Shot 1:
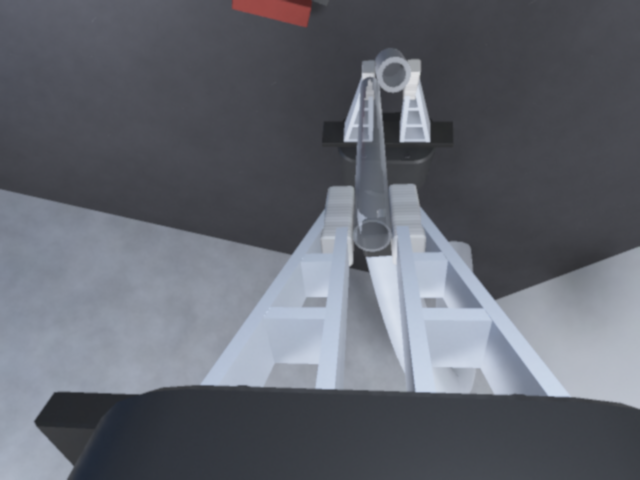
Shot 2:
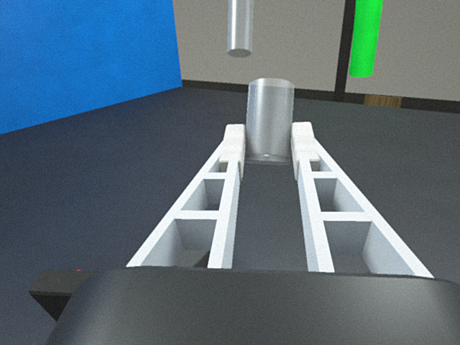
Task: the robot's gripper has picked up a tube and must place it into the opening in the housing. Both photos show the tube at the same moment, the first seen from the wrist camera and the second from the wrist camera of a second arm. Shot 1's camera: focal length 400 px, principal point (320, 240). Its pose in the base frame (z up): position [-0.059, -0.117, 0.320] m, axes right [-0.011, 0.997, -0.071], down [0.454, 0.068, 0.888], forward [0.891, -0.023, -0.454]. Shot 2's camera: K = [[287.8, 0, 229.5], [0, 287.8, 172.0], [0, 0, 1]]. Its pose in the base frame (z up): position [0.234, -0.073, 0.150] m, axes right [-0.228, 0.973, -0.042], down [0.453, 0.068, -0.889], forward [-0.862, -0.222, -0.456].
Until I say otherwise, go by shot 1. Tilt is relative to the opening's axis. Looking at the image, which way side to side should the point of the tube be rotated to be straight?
Left
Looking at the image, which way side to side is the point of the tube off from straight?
Right
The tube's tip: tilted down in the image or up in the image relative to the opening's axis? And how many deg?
Up, 3°
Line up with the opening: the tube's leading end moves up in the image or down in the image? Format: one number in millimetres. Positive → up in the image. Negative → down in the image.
3.8
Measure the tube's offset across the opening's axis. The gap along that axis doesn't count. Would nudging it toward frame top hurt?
No
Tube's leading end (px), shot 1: (369, 86)
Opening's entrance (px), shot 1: (394, 75)
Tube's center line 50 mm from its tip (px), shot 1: (370, 117)
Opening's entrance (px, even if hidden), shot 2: (271, 86)
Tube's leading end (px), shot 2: (239, 53)
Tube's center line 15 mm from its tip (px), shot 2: (240, 18)
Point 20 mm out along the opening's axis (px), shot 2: (274, 41)
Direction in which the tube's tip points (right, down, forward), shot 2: [-0.03, 1.00, 0.02]
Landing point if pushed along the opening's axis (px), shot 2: (237, 82)
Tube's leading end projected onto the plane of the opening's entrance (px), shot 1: (368, 81)
